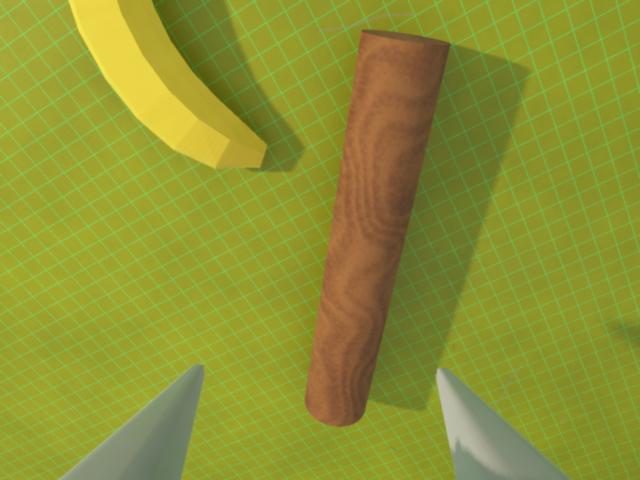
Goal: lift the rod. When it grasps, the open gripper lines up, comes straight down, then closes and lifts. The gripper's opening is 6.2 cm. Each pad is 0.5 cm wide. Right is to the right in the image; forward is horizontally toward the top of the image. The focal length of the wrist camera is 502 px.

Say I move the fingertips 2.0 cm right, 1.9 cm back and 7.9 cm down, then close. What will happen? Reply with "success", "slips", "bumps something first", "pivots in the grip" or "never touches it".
never touches it
